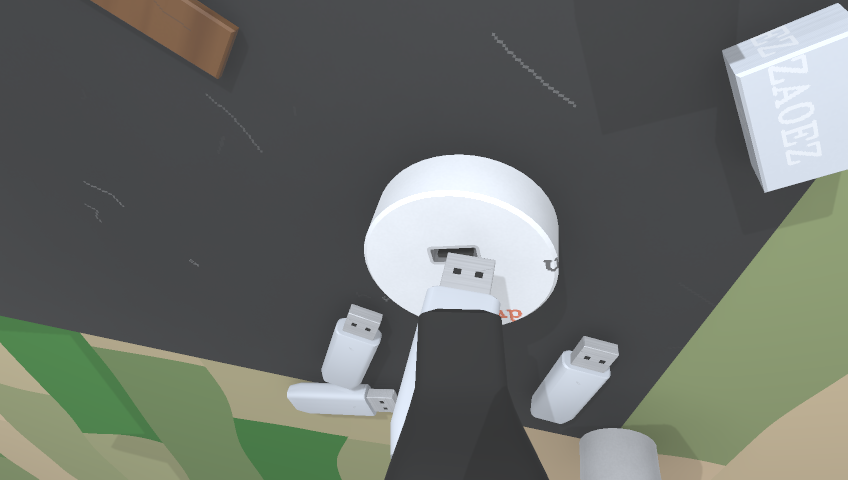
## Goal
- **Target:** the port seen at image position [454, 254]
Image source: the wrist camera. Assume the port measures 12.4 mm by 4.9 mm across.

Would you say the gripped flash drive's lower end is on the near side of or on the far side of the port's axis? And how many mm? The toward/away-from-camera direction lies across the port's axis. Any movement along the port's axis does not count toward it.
near side, 4.9 mm
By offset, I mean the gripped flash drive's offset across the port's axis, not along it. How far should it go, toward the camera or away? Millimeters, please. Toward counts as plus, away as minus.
-4.9 mm
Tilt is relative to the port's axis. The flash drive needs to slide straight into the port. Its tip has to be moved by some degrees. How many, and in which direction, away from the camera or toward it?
4 degrees, away from the camera.
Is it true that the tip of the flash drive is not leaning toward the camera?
No
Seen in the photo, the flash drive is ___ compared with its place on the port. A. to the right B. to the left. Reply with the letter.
A
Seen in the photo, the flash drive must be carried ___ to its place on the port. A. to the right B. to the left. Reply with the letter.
B
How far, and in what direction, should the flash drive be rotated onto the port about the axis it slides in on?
13 degrees counterclockwise
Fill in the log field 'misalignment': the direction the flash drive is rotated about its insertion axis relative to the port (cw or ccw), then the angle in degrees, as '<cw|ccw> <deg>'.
cw 13
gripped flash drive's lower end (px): (471, 261)
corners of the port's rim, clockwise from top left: (429, 249), (475, 247), (478, 260), (433, 262)
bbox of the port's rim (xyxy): [429, 247, 478, 262]
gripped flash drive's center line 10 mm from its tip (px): (464, 292)
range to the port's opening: 13.7 cm
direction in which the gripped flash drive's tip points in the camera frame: [0.22, -0.72, 0.66]
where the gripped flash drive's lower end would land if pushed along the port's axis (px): (473, 245)
